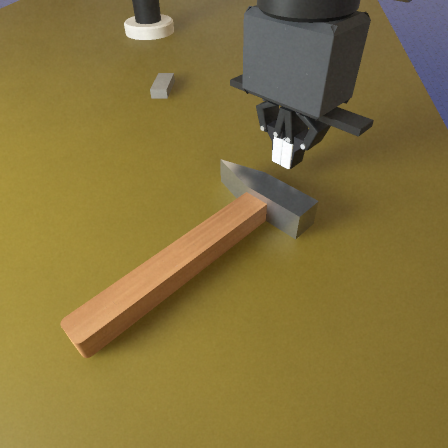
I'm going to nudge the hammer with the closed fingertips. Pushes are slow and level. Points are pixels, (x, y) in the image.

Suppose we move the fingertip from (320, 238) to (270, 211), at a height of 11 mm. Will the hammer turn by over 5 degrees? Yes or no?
No
